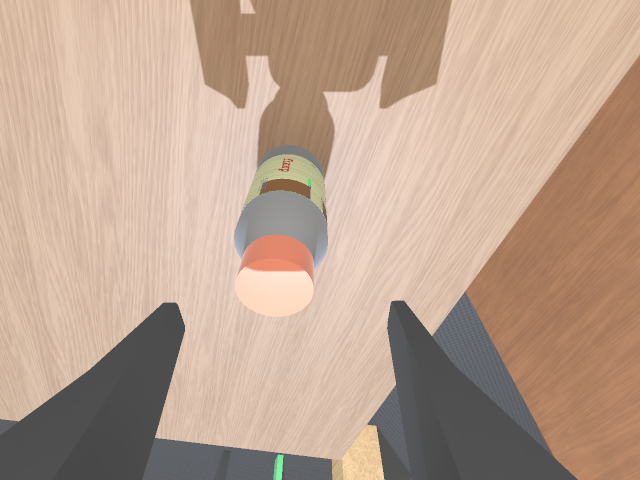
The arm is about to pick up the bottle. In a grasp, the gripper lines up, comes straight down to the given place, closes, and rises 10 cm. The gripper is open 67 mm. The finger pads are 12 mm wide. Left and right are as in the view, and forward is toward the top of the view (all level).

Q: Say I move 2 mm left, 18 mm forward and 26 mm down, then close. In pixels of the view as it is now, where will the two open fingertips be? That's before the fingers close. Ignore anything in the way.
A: (187, 224) and (376, 223)

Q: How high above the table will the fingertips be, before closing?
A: 84 mm

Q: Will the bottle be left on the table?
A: Yes

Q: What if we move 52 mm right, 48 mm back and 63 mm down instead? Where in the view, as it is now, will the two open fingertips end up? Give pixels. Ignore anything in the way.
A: (331, 289) and (450, 288)

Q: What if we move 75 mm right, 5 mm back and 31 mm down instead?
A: (393, 266) and (555, 264)

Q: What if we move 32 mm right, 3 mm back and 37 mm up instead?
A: (268, 440) and (550, 437)

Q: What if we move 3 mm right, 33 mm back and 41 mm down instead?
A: (232, 299) and (371, 298)

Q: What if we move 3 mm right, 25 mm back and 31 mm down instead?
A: (224, 301) and (376, 300)

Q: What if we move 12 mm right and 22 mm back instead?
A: (229, 357) and (414, 355)

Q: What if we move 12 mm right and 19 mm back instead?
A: (226, 351) and (415, 349)

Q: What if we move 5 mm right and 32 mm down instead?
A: (219, 254) and (385, 253)
